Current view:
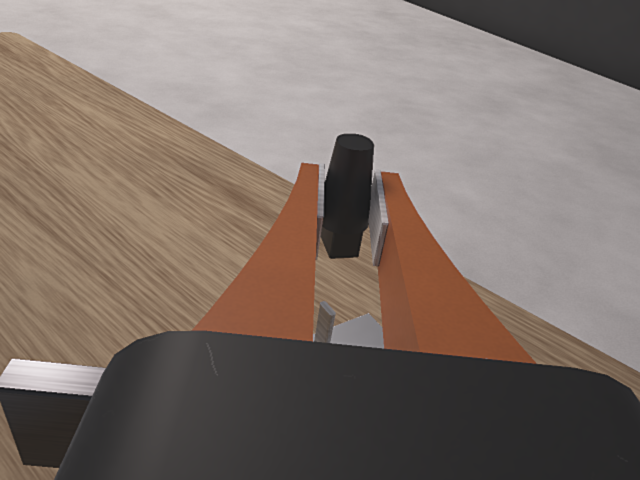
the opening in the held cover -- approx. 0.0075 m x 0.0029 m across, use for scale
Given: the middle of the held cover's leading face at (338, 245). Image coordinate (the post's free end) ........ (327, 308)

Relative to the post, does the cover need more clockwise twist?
No.

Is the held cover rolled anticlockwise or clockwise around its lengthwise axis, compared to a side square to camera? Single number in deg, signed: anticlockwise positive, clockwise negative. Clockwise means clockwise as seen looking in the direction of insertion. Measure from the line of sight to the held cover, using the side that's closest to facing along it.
21

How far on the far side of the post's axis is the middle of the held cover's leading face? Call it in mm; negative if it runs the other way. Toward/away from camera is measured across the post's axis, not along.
0

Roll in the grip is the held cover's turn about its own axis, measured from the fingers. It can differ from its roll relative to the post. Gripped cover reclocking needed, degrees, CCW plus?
-15°

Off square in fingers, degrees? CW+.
-15°

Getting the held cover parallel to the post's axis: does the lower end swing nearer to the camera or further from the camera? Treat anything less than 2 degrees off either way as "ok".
ok

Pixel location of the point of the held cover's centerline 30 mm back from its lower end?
(353, 152)

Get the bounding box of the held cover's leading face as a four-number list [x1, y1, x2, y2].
[318, 231, 359, 259]

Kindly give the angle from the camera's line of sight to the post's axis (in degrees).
48 degrees

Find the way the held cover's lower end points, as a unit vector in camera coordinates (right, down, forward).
[-0.10, 0.81, 0.57]

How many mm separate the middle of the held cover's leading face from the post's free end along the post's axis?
25 mm

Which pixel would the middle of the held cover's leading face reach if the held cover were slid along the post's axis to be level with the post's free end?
(327, 307)
